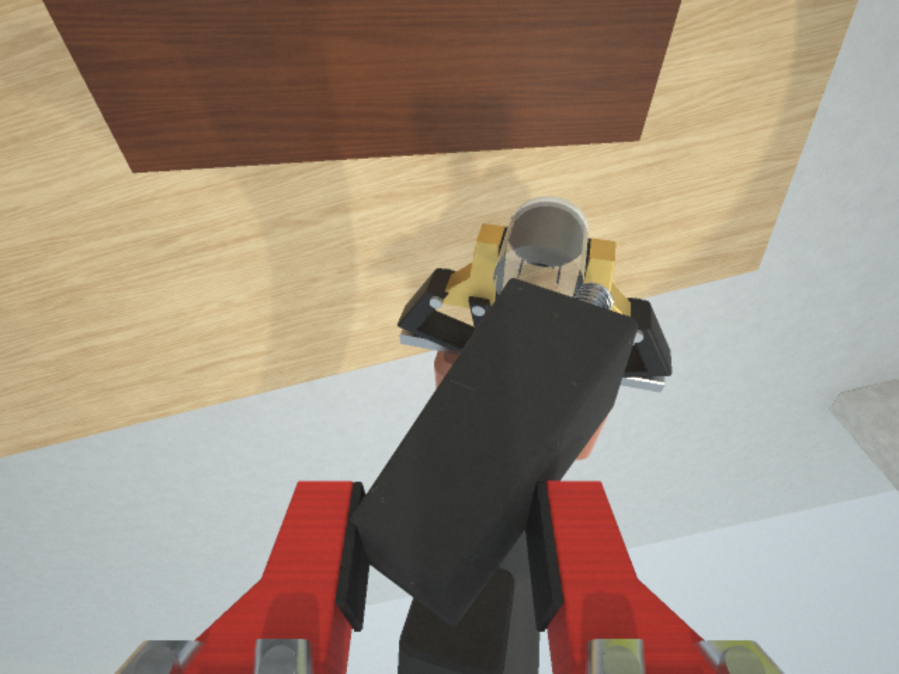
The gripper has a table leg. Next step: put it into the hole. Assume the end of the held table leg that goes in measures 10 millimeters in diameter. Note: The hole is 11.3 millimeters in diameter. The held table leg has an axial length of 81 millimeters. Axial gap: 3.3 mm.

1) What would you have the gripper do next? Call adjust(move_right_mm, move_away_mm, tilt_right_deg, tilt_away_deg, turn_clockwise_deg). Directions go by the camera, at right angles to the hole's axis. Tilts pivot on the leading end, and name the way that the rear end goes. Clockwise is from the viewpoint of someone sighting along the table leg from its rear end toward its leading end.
adjust(-15.3, -0.3, 19, 2, 0)
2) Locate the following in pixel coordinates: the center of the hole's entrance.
(537, 282)
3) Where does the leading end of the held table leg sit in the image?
(595, 297)
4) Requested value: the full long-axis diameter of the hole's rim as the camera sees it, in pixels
42 px
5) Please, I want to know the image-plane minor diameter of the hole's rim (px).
33 px
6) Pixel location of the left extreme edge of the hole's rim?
(516, 280)
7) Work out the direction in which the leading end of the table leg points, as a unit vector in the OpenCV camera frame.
[0.56, -0.59, 0.58]
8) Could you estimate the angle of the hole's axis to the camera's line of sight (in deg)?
39 degrees
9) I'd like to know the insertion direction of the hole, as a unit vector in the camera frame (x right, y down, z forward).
[0.25, -0.70, 0.67]
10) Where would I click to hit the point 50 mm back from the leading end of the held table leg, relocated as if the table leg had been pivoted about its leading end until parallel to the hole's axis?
(583, 469)
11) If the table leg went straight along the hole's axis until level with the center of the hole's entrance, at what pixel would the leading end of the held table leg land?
(595, 289)
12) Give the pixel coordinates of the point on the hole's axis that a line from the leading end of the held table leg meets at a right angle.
(535, 290)
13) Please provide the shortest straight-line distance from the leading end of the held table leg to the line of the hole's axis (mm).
15 mm
